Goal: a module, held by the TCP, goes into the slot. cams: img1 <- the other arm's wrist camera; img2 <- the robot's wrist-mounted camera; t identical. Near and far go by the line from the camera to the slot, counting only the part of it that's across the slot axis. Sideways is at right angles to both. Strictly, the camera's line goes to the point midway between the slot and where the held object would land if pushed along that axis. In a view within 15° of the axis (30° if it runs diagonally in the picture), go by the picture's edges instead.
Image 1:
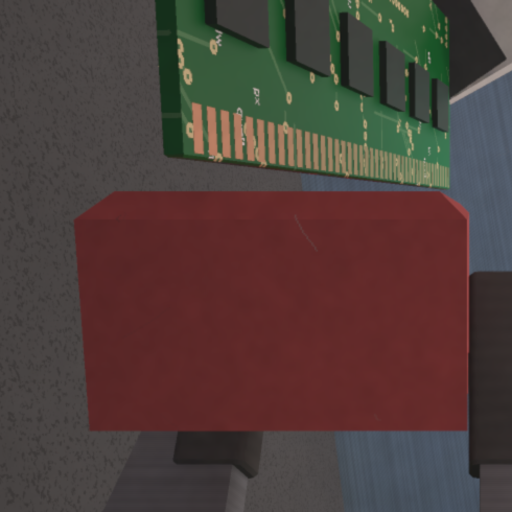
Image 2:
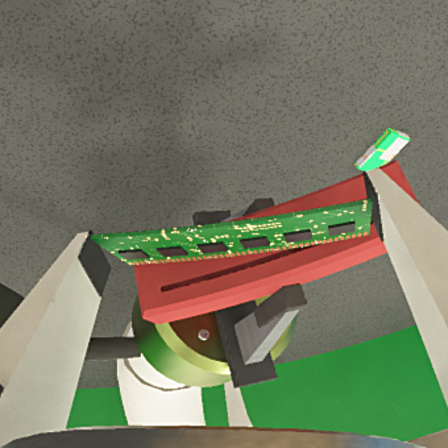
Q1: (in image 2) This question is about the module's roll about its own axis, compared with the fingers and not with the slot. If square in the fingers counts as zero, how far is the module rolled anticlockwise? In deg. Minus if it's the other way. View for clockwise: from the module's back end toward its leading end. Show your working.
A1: Across its leading end, its midline runs from x=134, y=262 to x=362, y=233
Square in the fingers, that would run from x=134, y=271 to x=360, y=224
So it's rolled about 5° clockwise
Answer: -5

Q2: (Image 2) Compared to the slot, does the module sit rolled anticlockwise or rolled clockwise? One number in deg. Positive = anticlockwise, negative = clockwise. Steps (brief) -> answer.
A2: Across its leading end, its midline runs from x=134, y=262 to x=362, y=233
Matched to the slot, that would run from x=135, y=282 to x=356, y=213
So it's rolled about 11° clockwise
Answer: -11

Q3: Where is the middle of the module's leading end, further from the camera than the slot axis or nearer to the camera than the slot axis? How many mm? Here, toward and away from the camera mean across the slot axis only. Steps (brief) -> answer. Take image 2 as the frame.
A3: Image 2: leading end at x=244, y=252, slot at x=277, y=255
Image 1: leading end at x=370, y=180, slot at x=409, y=200
Let g be the gap along the axis, d the offset away from image 2's camera, and s the offset to the right in image 2
s ≈ -9.3 mm
In image 2 it looks 6.3 mm out along the axis: 0.3 g + 0.95 d + 0.09 s = 6.3
In image 1 it looks 2.5 mm out along the axis: 1.0 g - 0.01 s = 2.5
Solving: g = 2.4 mm, d = 6.8 mm
Answer: 6.8 mm further

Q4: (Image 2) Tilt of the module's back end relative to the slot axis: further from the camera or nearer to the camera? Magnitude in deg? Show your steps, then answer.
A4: If it were straight, the module would be seen about 20° from end-on
It's seen about 20° from end-on
Its back end leans 20 - 20 = 0°
Answer: 0°
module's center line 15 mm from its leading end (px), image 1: x=368, y=60
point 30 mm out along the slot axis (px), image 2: x=263, y=228
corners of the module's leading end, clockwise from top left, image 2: x=134, y=260, x=362, y=231, x=363, y=236, x=134, y=264
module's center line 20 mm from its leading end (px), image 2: x=231, y=235
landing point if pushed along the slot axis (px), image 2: x=245, y=254
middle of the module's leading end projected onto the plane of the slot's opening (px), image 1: x=370, y=199

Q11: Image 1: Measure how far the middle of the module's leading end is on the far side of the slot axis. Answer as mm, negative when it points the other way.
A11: -10.2

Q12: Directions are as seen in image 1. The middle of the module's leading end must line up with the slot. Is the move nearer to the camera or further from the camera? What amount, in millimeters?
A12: 10.2 mm further
